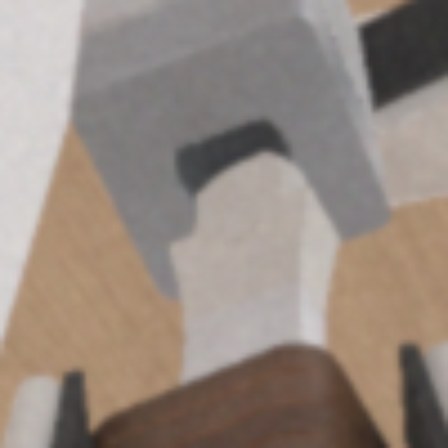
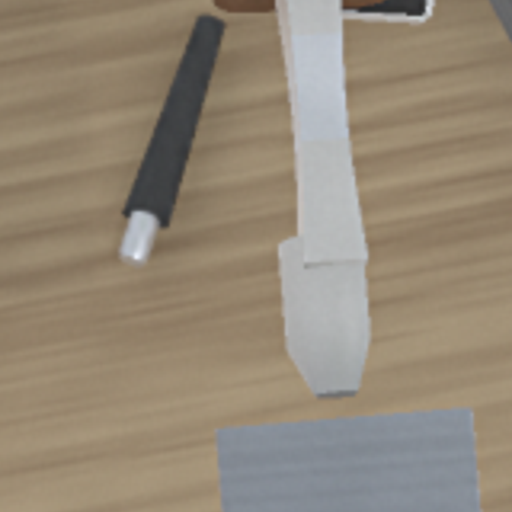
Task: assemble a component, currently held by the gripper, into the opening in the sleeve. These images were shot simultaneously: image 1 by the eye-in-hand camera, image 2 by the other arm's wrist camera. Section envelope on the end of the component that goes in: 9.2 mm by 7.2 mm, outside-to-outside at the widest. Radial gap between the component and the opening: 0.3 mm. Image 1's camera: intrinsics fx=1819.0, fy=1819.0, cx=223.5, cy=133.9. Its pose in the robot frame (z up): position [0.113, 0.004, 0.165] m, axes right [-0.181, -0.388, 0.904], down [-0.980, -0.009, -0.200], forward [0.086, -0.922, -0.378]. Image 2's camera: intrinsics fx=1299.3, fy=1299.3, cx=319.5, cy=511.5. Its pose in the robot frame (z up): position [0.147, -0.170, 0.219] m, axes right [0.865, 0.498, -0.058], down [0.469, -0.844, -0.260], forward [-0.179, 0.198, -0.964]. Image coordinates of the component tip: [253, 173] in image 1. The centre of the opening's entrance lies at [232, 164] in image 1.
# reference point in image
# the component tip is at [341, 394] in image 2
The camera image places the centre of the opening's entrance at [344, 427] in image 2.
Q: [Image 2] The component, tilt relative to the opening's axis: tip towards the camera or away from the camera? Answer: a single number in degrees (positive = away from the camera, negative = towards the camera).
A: -2
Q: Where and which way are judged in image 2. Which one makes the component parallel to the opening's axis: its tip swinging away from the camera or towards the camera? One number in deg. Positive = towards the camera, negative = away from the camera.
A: -2
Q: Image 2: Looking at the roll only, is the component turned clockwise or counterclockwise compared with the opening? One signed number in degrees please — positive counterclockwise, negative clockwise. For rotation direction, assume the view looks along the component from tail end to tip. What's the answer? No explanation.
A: 5
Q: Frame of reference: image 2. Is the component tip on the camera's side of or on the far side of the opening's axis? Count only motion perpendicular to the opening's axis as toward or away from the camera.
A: camera's side
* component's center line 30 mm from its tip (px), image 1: [255, 391]
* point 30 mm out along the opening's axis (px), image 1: [240, 372]
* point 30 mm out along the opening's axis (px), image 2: [317, 101]
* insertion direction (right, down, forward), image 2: [0.08, 1.00, -0.01]
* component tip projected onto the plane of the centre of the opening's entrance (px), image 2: [344, 426]
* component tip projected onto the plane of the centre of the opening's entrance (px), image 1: [252, 156]
